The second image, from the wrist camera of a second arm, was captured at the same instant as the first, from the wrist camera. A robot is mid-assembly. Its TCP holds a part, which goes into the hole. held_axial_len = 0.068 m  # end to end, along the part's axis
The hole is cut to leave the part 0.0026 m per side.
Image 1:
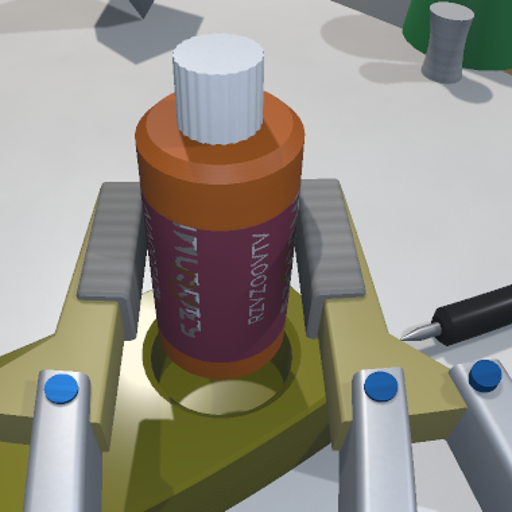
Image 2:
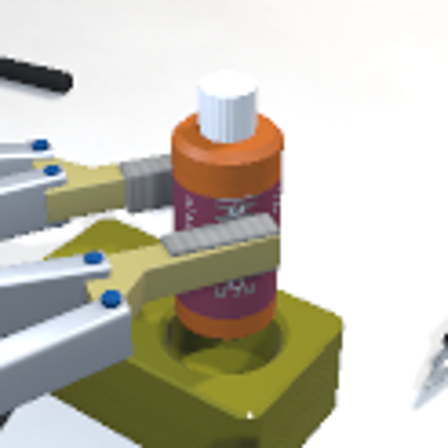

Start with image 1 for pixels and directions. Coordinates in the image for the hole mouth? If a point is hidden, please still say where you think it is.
(221, 349)

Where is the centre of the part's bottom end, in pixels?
(221, 332)

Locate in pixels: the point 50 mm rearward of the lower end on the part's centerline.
(220, 151)

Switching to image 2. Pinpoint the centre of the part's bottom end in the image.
(225, 311)

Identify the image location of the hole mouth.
(223, 330)

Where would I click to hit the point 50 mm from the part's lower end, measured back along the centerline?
(227, 152)

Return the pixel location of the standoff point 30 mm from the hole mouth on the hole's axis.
(224, 240)

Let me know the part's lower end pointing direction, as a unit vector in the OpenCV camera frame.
[0.02, 0.85, 0.53]

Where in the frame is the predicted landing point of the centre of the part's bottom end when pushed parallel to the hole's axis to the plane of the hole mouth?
(224, 329)

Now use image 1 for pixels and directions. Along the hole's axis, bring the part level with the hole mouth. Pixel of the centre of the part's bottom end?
(221, 348)

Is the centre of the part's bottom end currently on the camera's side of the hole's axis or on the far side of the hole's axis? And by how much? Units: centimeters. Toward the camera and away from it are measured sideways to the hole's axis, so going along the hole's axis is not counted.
0.0 cm
